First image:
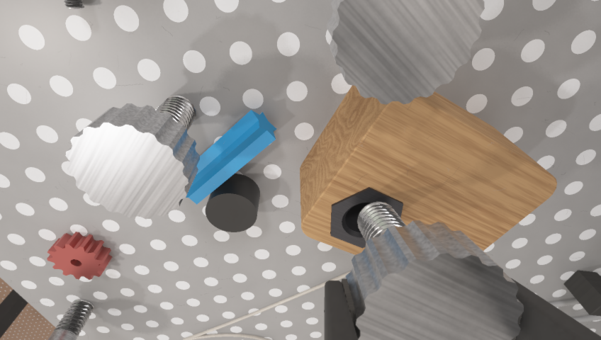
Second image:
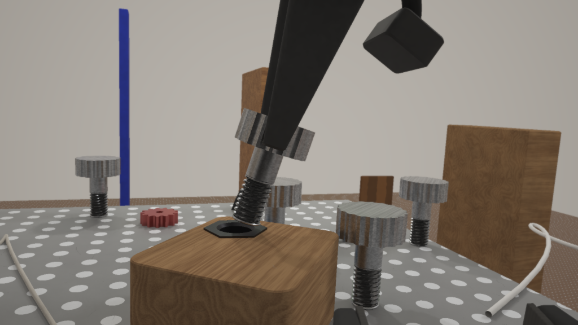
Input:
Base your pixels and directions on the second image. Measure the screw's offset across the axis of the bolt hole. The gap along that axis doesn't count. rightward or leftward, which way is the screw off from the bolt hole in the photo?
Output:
rightward
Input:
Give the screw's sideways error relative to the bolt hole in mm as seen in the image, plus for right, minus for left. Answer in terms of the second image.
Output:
+6.3 mm
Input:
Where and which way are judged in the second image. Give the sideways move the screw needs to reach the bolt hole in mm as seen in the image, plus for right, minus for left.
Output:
-6.3 mm
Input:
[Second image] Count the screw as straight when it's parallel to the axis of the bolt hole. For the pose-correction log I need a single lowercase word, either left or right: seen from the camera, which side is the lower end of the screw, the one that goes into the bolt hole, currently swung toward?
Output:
left
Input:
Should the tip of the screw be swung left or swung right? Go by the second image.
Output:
It should be swung right.
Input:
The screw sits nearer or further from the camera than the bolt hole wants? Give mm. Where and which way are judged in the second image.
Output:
Nearer, 3.3 mm.
